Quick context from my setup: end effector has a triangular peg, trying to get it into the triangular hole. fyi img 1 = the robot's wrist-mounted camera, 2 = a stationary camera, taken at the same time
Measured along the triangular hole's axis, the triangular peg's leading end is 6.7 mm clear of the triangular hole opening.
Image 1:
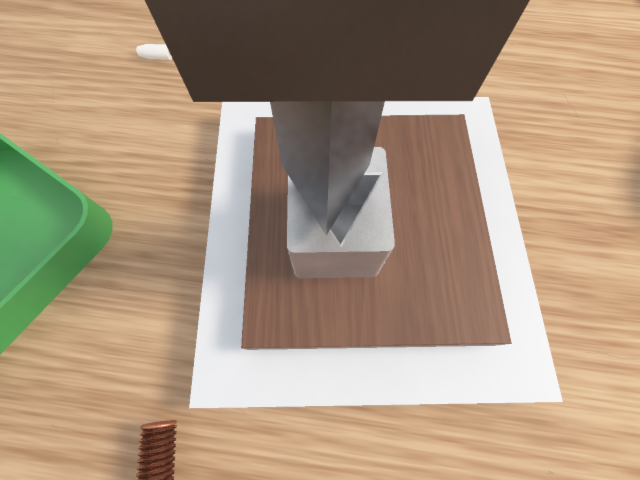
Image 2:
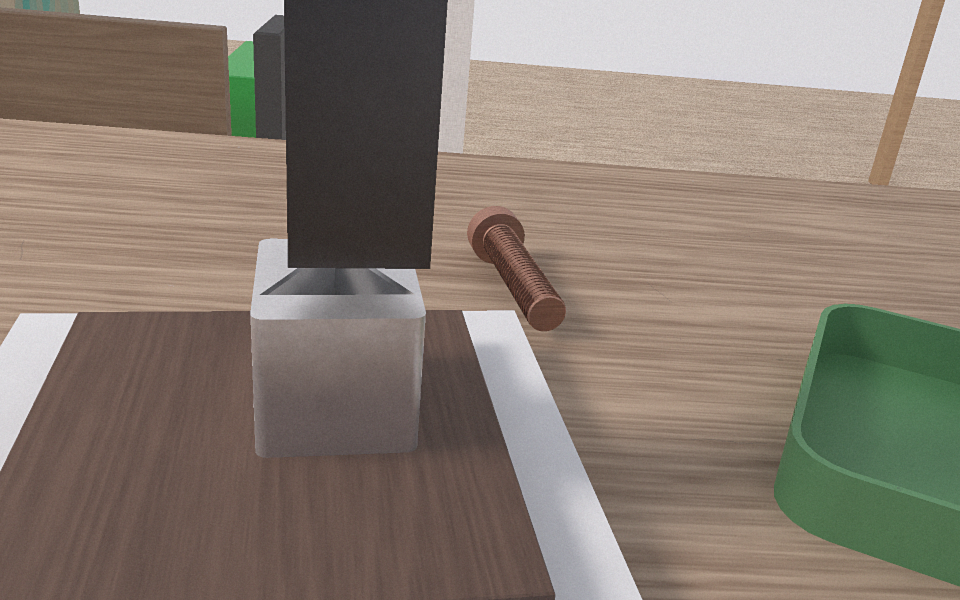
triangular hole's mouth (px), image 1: (338, 196)
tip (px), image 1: (325, 187)
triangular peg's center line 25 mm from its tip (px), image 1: (327, 146)
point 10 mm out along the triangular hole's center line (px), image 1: (340, 183)
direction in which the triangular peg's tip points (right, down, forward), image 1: [0.00, 0.35, 0.94]
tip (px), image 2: (358, 251)
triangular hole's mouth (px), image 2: (337, 275)
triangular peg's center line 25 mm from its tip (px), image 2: (361, 154)
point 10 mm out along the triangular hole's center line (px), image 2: (337, 238)
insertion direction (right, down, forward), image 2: [-0.09, 0.89, 0.44]
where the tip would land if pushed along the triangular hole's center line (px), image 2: (358, 276)
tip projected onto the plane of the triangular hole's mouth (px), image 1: (325, 195)
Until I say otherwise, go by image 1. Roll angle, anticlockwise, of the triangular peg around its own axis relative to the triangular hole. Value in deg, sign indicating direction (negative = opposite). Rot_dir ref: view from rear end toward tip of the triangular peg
-1
